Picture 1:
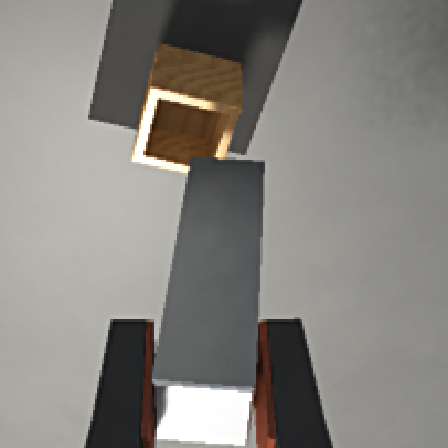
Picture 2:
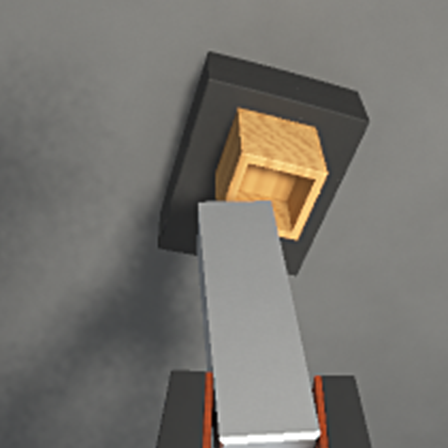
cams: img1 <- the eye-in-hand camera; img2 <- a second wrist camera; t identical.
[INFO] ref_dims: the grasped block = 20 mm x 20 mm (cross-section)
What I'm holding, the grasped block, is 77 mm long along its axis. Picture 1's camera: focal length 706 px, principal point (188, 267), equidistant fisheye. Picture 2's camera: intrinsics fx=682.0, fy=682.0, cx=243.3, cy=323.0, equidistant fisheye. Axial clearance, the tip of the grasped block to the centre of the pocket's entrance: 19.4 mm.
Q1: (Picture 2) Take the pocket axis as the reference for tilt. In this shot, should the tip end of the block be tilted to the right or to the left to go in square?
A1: It should be tilted to the right.

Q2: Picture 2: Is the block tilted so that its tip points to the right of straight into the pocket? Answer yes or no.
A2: no

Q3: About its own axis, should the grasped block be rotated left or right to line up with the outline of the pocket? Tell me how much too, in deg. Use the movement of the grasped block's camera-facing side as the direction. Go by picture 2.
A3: right, 14°

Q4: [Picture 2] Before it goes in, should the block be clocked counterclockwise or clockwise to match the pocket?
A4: clockwise

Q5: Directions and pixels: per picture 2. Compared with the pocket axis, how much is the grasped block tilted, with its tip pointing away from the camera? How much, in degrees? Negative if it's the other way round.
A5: -1

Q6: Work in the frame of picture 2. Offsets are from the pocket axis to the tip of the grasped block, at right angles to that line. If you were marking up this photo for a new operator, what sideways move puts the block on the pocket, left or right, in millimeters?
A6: Right, 12.0 mm

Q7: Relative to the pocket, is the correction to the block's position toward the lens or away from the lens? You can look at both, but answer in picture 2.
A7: Away from the lens

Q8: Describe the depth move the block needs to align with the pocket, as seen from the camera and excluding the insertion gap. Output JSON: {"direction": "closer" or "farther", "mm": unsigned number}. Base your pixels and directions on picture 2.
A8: {"direction": "farther", "mm": 5.3}
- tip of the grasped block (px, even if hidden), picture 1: (226, 186)
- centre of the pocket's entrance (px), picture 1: (185, 135)
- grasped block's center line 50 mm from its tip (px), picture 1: (212, 319)
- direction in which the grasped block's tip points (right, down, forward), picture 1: [0.10, -0.68, 0.72]
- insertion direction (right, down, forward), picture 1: [0.05, -0.70, 0.72]
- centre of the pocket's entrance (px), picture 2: (271, 199)
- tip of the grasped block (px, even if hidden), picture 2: (233, 228)
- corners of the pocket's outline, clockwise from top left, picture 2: (248, 163), (315, 179), (292, 232), (227, 218)
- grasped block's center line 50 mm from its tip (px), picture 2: (252, 365)
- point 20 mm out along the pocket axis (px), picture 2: (276, 239)
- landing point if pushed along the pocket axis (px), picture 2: (230, 188)
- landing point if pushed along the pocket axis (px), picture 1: (226, 147)

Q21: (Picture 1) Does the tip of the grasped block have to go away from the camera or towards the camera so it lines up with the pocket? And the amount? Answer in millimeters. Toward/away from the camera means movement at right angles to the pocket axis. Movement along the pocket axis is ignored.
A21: towards, 3.3 mm

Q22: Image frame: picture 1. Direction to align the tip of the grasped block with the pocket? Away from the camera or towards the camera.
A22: towards

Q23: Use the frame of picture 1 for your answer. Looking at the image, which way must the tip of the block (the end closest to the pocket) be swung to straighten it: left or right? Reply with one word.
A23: left

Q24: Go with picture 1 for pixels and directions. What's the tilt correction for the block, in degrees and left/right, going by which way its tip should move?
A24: 3° left
